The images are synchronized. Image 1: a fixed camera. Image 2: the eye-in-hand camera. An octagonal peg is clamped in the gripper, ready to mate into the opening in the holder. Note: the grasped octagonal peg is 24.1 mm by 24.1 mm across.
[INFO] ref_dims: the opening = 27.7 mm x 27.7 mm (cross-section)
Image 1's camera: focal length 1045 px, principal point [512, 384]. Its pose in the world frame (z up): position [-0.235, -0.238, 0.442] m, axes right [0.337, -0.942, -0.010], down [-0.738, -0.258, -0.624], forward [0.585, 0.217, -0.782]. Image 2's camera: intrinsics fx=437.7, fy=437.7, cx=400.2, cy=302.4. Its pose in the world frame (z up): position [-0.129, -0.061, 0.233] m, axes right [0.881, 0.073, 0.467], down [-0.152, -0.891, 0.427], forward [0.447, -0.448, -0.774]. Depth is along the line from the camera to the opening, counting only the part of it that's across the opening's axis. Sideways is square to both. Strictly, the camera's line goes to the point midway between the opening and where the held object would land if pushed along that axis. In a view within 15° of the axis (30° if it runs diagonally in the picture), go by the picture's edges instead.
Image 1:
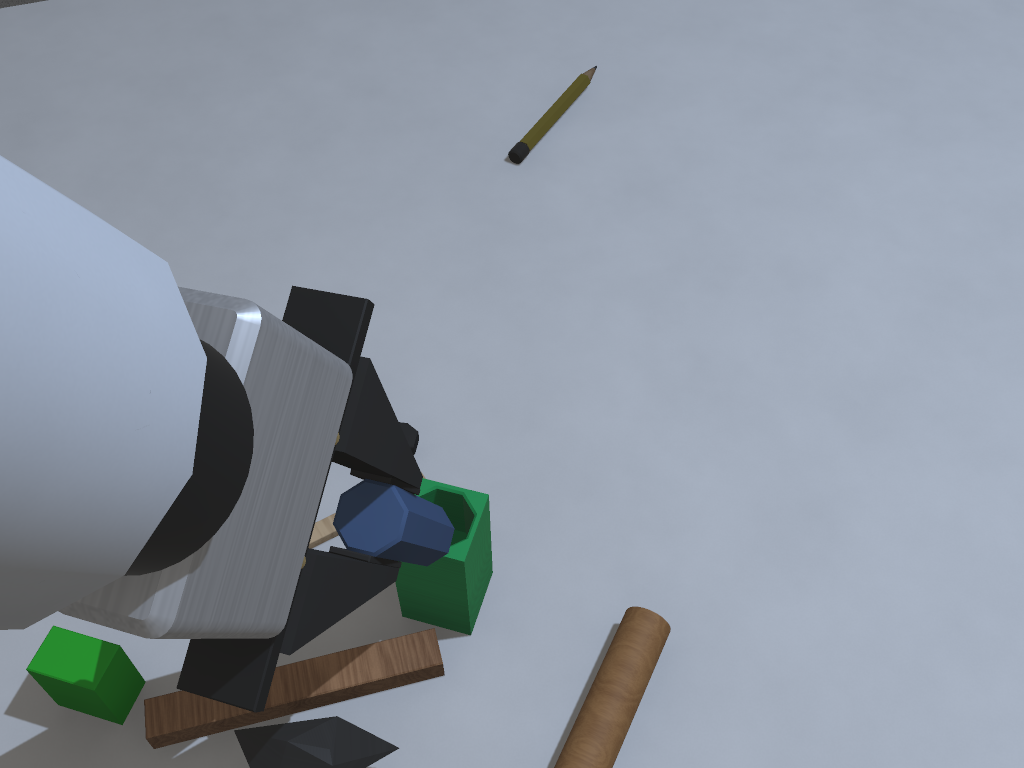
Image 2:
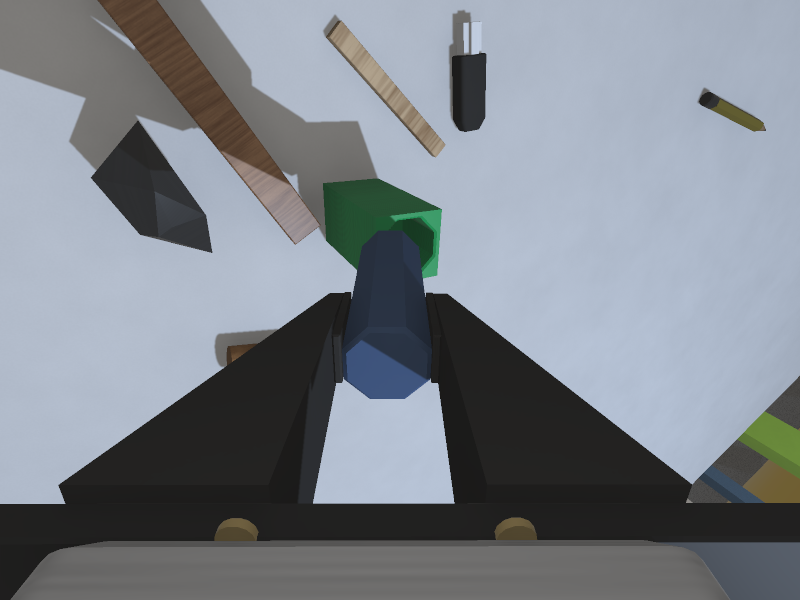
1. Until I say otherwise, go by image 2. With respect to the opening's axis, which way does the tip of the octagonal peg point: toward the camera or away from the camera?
Away
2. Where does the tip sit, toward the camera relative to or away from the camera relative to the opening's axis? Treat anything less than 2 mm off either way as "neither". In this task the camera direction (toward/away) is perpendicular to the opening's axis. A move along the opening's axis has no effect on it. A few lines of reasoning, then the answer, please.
Image 2: tip at [390, 256], opening at [408, 248]
Image 1: tip at [423, 534], opening at [438, 517]
Let g be the gap along the axis, d the offset away from image 2's camera, and s the offset downward in image 2
s ≈ 7.5 mm
In image 2 it looks -4.7 mm out along the axis: 0.58 g + 0.81 d - 0.03 s = -4.7
In image 1 it looks -6.8 mm across the axis (right is positive): 0.91 d + 0.42 s = -6.8
Solving: g = 7.6 mm, d = -10.9 mm
=> Toward
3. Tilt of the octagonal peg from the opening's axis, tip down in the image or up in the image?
Up
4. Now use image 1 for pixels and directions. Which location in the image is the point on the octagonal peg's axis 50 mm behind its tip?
[392, 524]
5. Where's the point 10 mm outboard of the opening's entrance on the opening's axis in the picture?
[437, 504]
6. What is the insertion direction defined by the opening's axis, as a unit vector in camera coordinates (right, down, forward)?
[0.01, 0.62, 0.78]
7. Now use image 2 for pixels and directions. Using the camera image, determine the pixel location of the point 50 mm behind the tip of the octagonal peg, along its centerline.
[388, 313]
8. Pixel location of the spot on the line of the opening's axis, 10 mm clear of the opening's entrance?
[419, 256]
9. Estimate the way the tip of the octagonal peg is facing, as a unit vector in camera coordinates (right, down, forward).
[-0.01, -0.47, 0.88]
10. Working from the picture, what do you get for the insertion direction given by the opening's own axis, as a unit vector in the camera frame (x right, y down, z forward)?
[-0.47, -0.43, 0.77]
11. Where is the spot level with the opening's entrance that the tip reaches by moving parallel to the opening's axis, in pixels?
[382, 250]
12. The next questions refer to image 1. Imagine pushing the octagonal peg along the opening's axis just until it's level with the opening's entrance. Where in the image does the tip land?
[425, 543]
